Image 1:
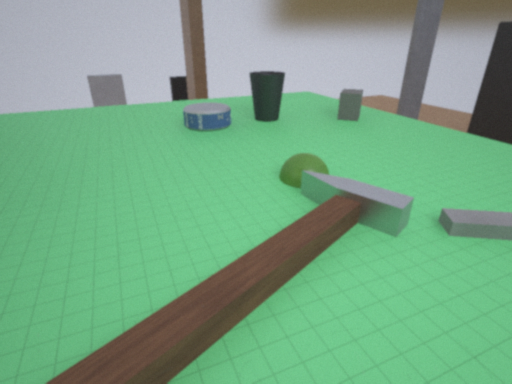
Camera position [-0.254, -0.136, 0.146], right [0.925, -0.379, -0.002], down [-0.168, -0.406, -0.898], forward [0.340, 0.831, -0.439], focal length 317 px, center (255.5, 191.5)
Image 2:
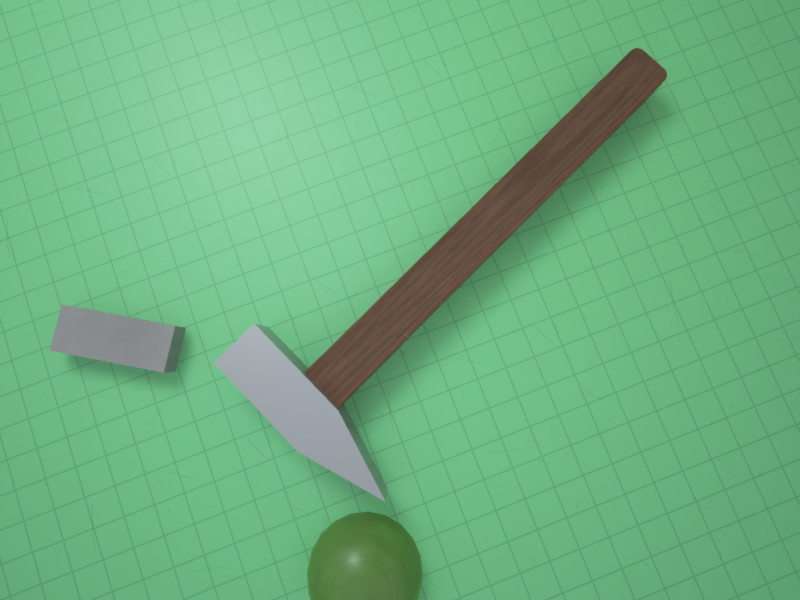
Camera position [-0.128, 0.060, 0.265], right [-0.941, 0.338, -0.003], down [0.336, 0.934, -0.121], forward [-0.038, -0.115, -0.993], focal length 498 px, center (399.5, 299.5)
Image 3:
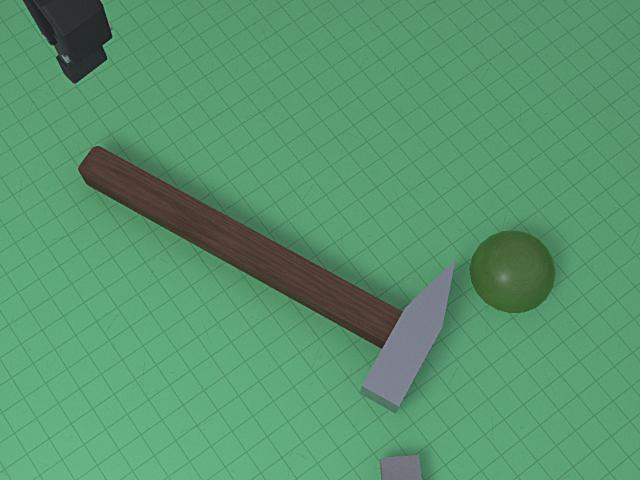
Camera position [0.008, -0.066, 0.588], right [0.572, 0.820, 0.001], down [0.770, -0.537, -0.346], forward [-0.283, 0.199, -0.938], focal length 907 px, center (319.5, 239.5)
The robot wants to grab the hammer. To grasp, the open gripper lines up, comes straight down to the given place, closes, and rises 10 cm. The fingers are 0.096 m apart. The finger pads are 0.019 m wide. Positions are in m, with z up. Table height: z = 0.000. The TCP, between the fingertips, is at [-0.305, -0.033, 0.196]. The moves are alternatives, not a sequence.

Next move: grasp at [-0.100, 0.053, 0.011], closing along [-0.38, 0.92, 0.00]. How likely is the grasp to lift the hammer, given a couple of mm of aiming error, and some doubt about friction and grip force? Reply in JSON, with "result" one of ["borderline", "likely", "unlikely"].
{"result": "likely"}

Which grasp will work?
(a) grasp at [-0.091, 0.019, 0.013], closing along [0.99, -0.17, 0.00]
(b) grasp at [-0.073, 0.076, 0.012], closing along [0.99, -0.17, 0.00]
(b)
